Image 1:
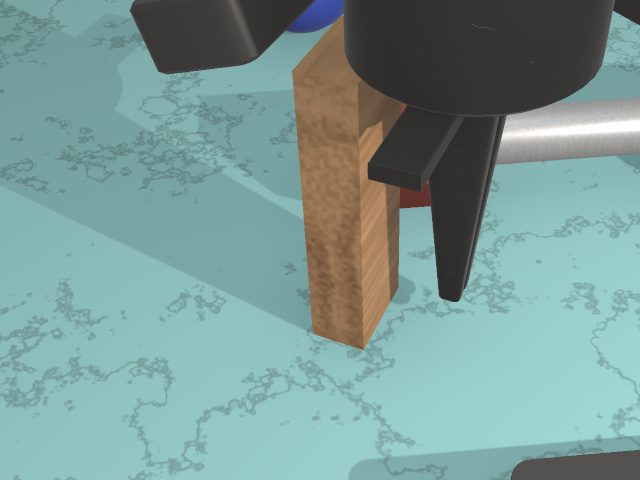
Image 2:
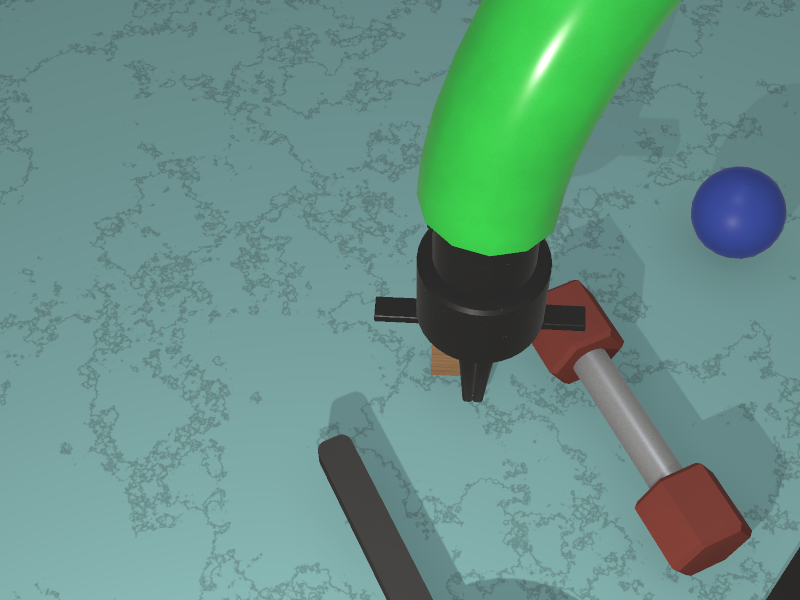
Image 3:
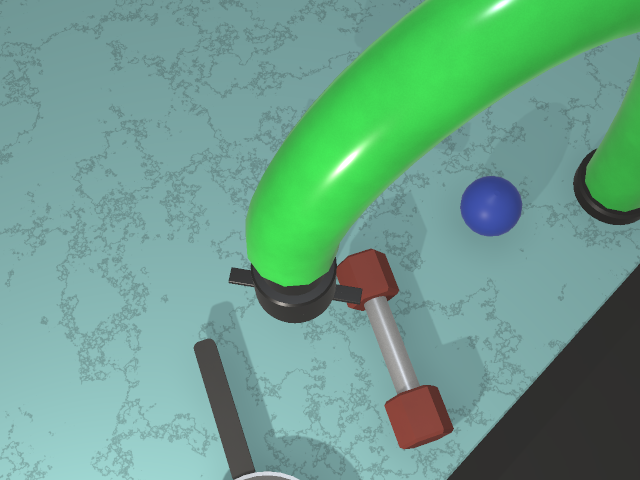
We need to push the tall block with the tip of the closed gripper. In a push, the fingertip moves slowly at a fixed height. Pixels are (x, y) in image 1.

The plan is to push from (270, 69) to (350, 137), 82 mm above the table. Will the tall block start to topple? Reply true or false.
true
